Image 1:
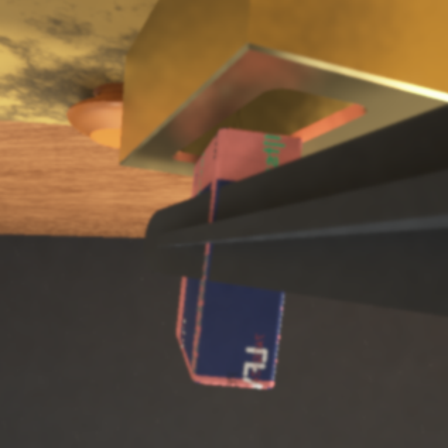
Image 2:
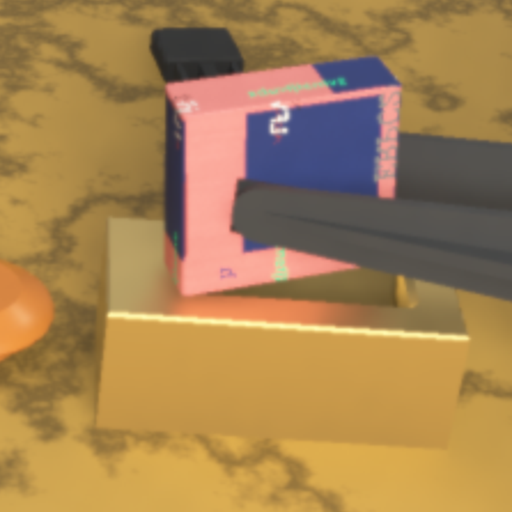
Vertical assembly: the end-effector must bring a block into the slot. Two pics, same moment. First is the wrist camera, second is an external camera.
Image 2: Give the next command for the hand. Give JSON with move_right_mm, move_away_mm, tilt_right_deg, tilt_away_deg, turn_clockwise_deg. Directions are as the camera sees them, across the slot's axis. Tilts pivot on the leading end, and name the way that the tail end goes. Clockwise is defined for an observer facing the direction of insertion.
{"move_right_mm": 5.3, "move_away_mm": -0.2, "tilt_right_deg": 6, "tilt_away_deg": 1, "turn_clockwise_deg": 15}
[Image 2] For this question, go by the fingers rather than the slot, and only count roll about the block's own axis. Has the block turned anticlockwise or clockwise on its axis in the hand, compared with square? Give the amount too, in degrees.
Anticlockwise, 25 deg
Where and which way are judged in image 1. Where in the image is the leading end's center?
(238, 155)
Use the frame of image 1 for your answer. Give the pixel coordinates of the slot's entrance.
(252, 138)
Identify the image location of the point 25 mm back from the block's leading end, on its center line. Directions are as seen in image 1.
(226, 254)
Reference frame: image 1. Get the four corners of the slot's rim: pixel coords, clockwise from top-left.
(176, 158), (277, 90), (361, 110), (236, 168)
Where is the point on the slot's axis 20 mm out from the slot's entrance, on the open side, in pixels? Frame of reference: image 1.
(246, 220)
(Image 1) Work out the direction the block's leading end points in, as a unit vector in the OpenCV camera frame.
[0.11, -0.99, -0.08]
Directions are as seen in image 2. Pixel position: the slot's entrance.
(296, 275)
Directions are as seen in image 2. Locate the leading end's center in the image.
(277, 261)
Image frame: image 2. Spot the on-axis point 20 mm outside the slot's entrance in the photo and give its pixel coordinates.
(306, 209)
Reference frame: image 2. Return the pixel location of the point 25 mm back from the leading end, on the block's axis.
(280, 177)
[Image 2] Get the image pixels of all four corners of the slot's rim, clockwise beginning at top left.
(182, 247), (402, 262), (412, 303), (185, 288)
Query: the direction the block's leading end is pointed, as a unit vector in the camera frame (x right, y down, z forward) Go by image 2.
[0.00, 0.89, 0.46]
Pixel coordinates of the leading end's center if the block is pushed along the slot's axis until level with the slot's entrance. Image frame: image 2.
(276, 271)
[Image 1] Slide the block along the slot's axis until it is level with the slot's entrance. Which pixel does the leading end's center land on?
(238, 143)
